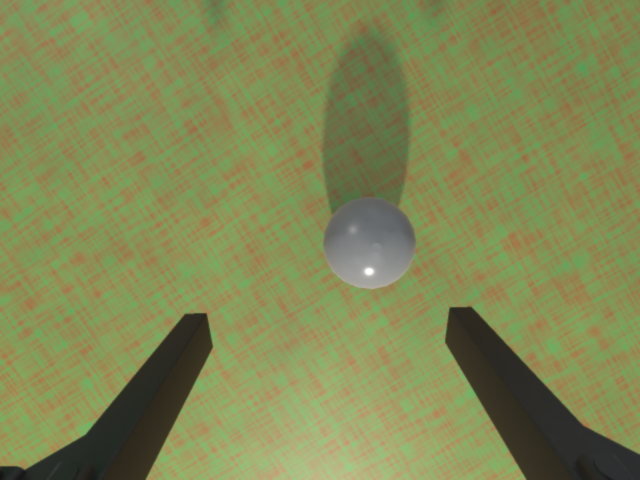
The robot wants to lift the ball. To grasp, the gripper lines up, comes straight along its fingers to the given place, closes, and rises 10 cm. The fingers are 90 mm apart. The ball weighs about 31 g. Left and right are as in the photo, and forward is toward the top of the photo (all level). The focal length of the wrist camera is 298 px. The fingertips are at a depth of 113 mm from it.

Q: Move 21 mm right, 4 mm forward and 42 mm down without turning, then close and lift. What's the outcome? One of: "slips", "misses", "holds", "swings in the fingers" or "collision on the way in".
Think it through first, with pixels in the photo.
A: Open fingertips: (280, 291) and (453, 287)
Their height above the table: 23 mm
Way in: clear.
The fingers overlap it by 11 mm from their tips.
They meet a corner or a slope.
That's too steep for friction to hold.
Answer: slips

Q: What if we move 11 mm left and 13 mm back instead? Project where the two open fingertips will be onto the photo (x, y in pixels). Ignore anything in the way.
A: (184, 363) and (417, 359)

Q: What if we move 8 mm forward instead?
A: (209, 310) and (447, 304)
